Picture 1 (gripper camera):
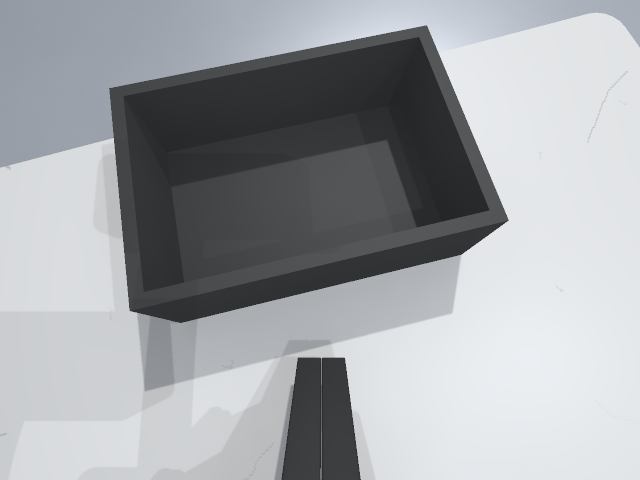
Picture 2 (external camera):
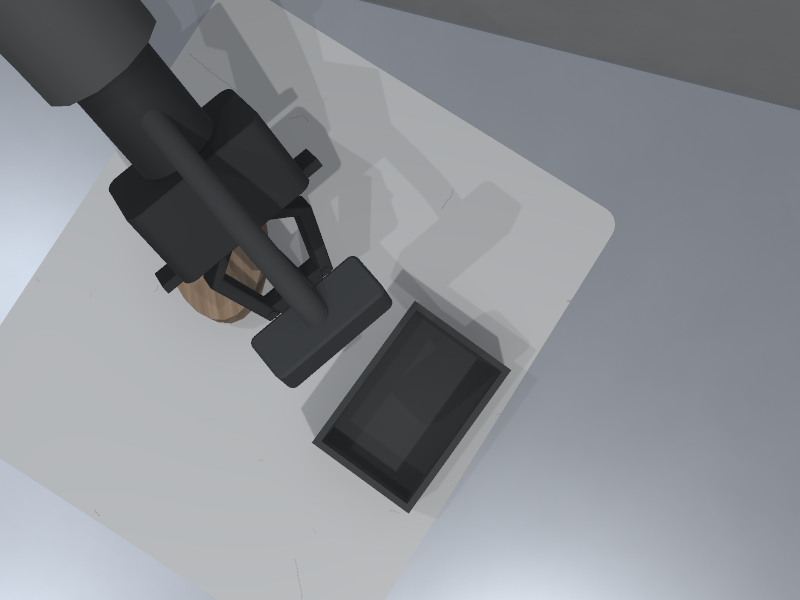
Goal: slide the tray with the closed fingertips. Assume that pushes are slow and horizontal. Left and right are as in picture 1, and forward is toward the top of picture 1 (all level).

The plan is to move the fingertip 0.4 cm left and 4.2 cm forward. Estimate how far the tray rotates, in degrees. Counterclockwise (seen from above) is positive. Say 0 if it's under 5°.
0
